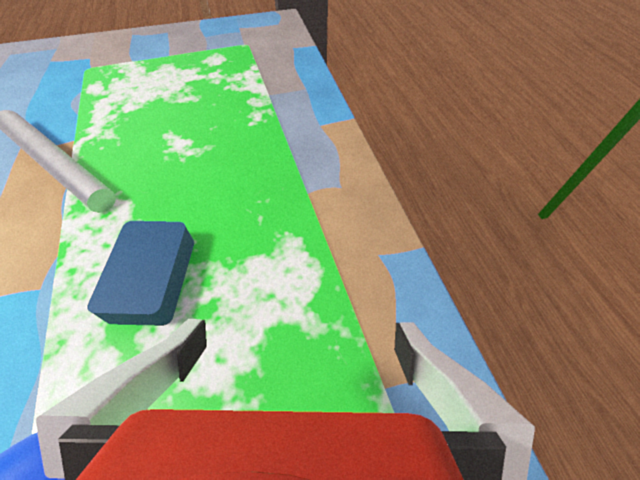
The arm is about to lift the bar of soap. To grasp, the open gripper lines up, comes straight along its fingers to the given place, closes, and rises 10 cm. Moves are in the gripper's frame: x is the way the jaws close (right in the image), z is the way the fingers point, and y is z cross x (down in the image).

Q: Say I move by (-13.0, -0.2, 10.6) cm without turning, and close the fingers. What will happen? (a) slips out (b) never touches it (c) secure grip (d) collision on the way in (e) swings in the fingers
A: c
